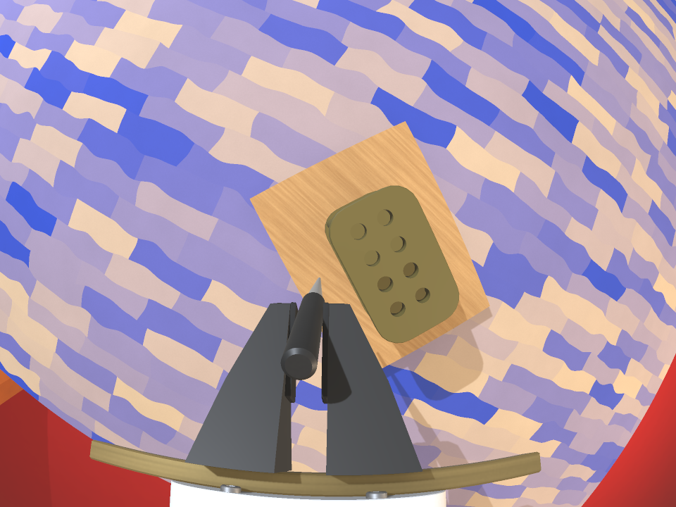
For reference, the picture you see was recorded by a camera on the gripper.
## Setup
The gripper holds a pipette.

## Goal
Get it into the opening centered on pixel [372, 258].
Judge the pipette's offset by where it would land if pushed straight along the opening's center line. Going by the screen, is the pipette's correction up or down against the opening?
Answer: The correction is up on the screen.

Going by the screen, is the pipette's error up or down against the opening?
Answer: The error is down on the screen.

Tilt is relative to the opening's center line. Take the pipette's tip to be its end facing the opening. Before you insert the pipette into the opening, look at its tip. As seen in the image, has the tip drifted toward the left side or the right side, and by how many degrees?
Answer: The right side, 5 degrees

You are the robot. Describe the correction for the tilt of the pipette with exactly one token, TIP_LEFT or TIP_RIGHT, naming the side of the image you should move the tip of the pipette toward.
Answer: TIP_LEFT

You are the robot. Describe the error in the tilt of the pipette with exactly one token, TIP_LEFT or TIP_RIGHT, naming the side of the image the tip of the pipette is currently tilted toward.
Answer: TIP_RIGHT

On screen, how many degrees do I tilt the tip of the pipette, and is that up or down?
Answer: 3°, down

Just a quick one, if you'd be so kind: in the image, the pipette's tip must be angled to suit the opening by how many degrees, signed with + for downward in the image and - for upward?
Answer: +3°

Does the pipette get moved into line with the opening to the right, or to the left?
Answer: right
